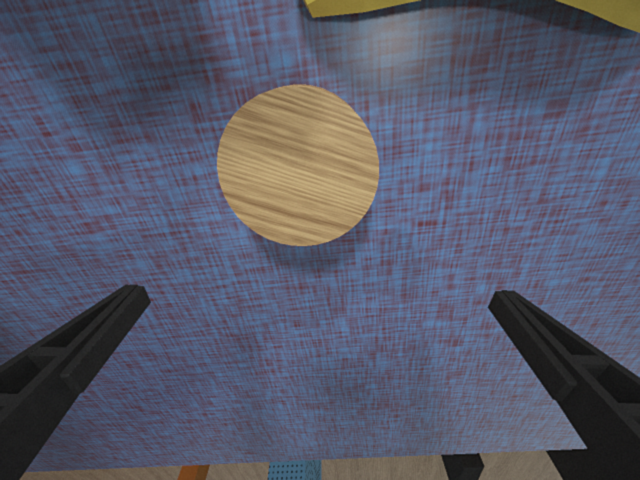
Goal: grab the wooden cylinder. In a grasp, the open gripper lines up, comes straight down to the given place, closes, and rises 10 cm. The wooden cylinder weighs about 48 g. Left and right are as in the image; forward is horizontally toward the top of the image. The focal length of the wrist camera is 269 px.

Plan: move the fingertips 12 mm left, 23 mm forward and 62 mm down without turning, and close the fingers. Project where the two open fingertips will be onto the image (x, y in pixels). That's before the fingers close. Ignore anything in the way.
(181, 162) and (410, 166)

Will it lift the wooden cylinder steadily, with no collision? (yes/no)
yes
